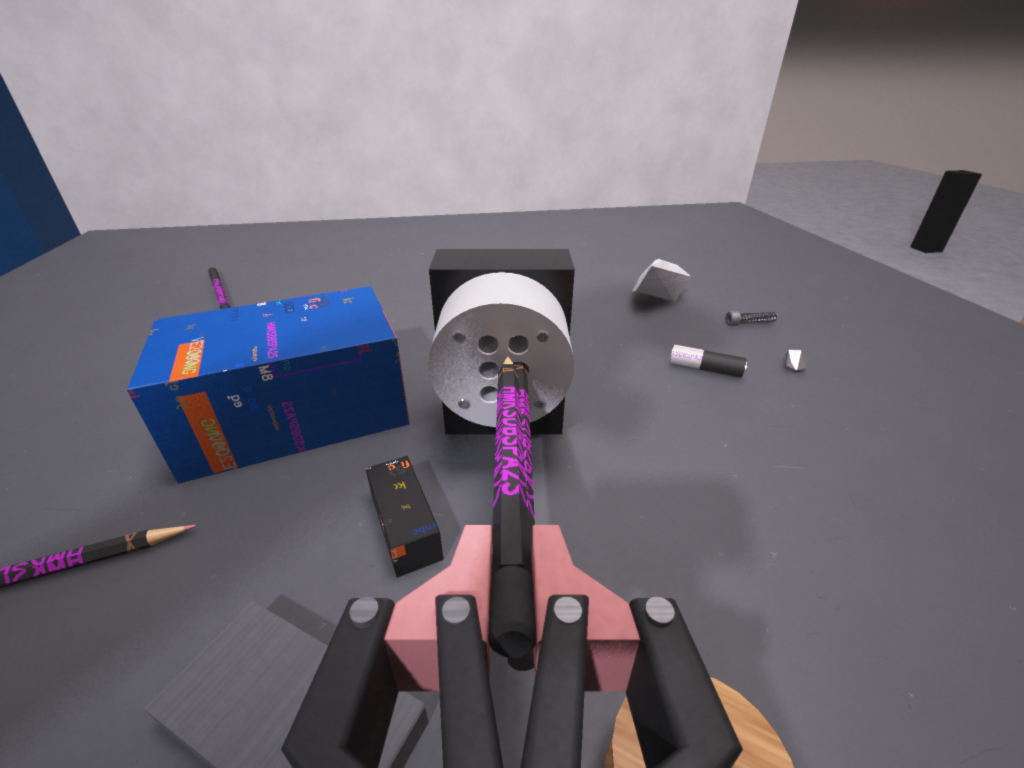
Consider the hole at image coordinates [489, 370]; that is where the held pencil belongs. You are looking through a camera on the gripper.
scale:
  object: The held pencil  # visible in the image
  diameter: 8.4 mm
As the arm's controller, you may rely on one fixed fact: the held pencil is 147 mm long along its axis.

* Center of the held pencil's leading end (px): (507, 357)
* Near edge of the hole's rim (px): (489, 362)
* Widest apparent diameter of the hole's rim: 20 px
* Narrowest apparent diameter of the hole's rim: 16 px
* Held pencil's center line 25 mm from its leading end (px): (508, 377)
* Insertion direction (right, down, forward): [0.00, -0.56, 0.83]
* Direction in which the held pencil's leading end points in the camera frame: [-0.01, -0.38, 0.93]
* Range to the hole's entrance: 22.4 cm
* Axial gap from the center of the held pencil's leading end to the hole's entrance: 1.9 mm
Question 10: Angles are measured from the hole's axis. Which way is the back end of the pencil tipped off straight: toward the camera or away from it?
The back end is tipped toward the camera.
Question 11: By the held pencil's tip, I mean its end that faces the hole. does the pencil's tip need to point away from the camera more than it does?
no
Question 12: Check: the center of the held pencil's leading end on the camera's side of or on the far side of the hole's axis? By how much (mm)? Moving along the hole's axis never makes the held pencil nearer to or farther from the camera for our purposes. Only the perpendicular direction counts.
8.7 mm to the camera's side
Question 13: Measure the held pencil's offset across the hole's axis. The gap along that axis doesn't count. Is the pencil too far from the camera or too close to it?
Too close to the camera, by 8.7 mm.
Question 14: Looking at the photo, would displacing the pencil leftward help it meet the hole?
Yes
